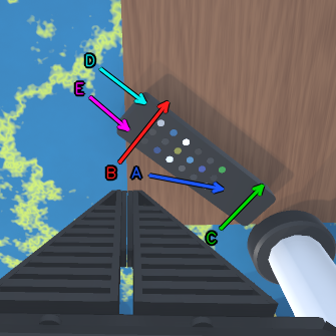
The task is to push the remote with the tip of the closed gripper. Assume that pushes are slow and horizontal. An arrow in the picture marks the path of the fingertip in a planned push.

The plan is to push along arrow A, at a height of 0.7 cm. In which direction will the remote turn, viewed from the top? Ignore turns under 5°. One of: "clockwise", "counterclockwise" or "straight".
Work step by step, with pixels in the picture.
The push goes from [150, 175] to [222, 189].
In the picture, it goes mostly right.
The center of mass is at [197, 161].
The push's line passes below the center of mass.
Pushing right, below the center of mass, turns it counterclockwise.
Answer: counterclockwise
